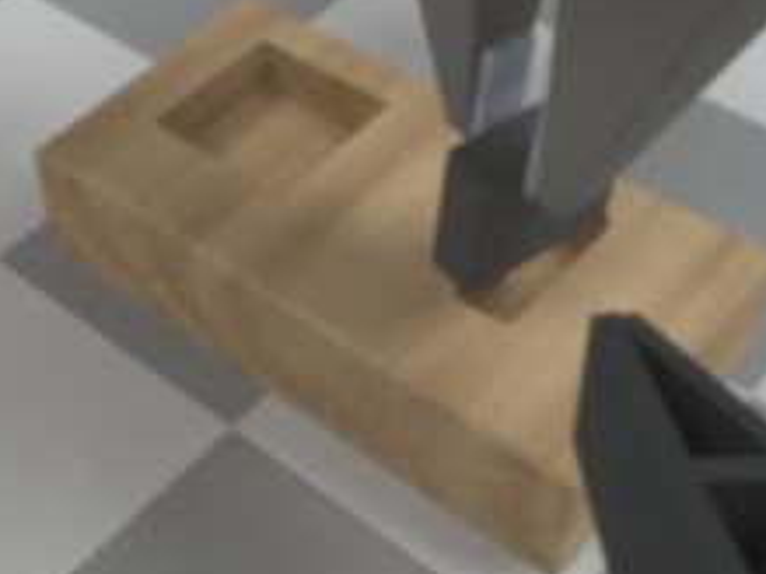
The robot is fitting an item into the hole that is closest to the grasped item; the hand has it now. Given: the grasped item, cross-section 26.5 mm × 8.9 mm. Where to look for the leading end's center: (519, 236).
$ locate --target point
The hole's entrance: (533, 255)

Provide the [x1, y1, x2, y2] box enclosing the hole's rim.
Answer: [454, 193, 610, 323]
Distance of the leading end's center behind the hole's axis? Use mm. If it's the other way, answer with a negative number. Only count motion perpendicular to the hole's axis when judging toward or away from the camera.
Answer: -4.9
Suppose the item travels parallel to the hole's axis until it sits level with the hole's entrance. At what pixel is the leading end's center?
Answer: (512, 277)
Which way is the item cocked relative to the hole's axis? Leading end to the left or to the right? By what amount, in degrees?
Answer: 2° left
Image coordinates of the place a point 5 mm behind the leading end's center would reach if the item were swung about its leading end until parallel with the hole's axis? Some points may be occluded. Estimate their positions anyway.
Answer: (522, 211)
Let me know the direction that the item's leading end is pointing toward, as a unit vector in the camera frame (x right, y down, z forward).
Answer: [0.04, 0.63, 0.77]
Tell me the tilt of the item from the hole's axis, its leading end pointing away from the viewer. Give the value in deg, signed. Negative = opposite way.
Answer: 1
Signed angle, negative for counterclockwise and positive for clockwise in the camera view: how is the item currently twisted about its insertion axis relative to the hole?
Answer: 14°
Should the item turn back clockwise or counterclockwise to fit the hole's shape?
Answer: counterclockwise
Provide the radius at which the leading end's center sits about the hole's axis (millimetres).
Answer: 5.5
